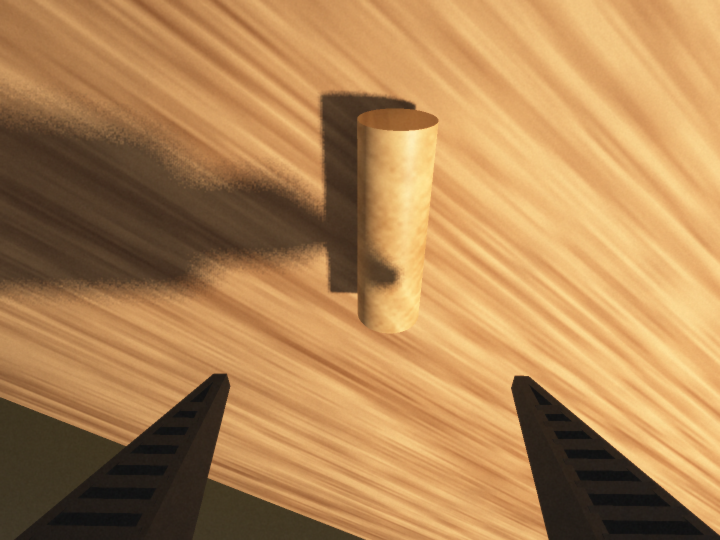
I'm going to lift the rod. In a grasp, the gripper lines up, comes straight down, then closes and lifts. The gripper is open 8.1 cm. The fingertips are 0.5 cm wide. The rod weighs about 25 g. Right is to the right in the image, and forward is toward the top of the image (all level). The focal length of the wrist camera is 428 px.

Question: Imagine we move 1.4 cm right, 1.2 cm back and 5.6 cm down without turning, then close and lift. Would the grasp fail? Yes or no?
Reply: No

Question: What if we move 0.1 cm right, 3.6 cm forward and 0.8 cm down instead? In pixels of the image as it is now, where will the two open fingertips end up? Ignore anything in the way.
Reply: [216, 261] and [536, 261]

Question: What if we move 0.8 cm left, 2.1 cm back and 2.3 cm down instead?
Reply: [232, 370] and [459, 371]

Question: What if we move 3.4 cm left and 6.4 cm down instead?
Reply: [188, 257] and [385, 257]

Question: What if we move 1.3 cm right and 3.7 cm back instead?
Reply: [285, 455] and [527, 458]
